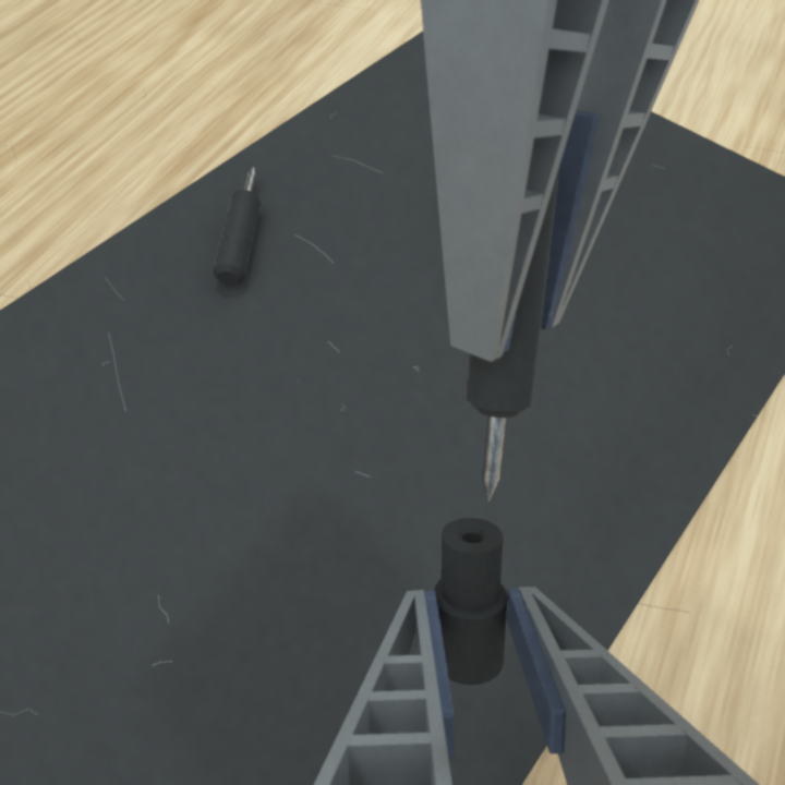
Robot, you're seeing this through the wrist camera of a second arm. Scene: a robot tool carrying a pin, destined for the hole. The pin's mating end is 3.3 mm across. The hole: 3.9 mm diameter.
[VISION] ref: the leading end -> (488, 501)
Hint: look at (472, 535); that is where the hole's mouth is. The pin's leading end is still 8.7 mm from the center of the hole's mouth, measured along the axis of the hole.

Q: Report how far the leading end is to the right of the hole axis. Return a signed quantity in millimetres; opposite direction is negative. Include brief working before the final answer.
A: Leading end at (488, 501), hole at (472, 535)
Gap along the axis ≈ 8.7 mm
Pushed straight in, it lands at (486, 539)
Its miss has a component of 14.7 px to the right
Scale that way ≈ 5.18 px/mm
Offset = 14.7 / 5.18 = 2.8 mm
Answer: 2.8
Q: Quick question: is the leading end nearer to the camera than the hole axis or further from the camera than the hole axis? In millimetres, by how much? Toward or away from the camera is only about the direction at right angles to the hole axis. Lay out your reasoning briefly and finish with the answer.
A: Leading end at (488, 501), hole at (472, 535)
Gap along the axis ≈ 8.7 mm
Pushed straight in, it lands at (486, 539)
Its miss has a component of 3.7 px nearer to the camera
Scale that way ≈ 3.02 px/mm
Offset = 3.7 / 3.02 = 1.2 mm
Answer: Nearer, 1.2 mm
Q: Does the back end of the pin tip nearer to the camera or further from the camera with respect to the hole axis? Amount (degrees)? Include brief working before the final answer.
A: If it were straight, the pin would be seen about 58° from end-on
It's seen about 63° from end-on
Its back end leans 63 - 58 = 5° further from the camera, so its leading end points nearer to the camera
Answer: Further, 5 deg
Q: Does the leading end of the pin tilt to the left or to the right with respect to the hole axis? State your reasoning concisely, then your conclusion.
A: Leading end at (488, 501)
20 mm back along its center line: (498, 401)
If it were straight, that would be at (492, 404)
The difference has a component of 6.1 px to the right
At about 5.68 px/mm, that's 6.1 / 5.68 = 1.1 mm
Its back end leans asin(1.1 / 20) = 3° that way, so its leading end points to the left
Answer: Left
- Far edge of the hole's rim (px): (472, 529)
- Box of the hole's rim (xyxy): [462, 529, 482, 540]
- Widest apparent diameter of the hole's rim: 20 px
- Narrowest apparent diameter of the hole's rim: 11 px
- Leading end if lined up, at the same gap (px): (473, 496)
